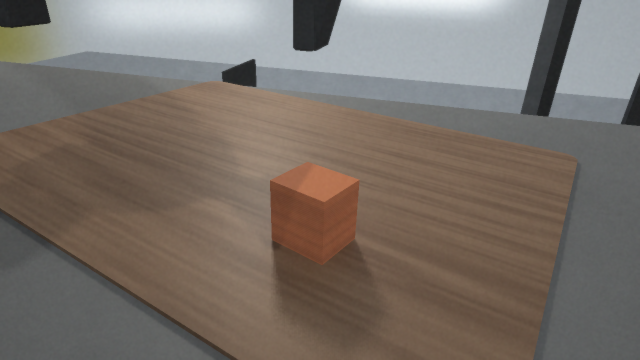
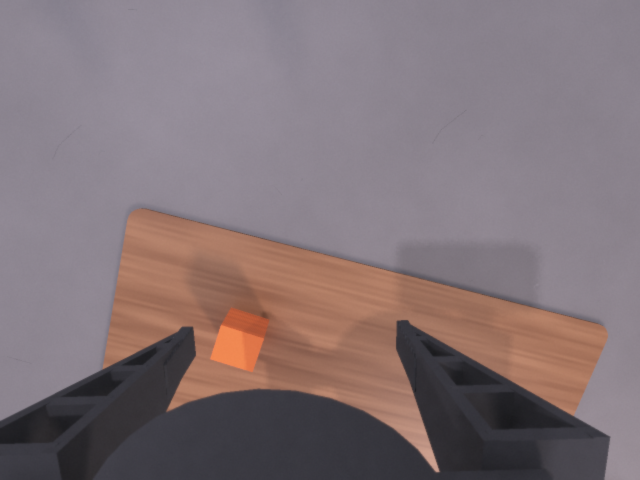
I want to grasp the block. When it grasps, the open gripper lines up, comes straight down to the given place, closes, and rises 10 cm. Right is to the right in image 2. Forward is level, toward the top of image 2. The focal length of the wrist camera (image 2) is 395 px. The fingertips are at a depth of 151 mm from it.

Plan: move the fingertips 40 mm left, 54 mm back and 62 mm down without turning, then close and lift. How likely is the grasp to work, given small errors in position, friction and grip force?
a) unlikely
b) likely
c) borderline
a
